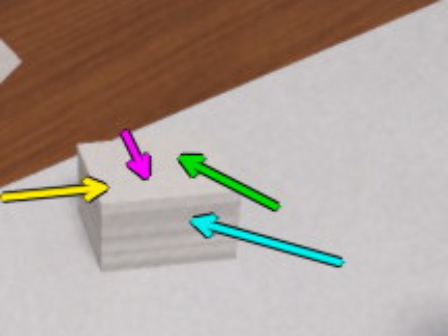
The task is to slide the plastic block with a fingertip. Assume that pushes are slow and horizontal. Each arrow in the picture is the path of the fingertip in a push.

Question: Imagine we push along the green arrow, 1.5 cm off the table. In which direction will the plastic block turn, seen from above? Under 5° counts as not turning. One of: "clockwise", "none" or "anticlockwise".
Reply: anticlockwise
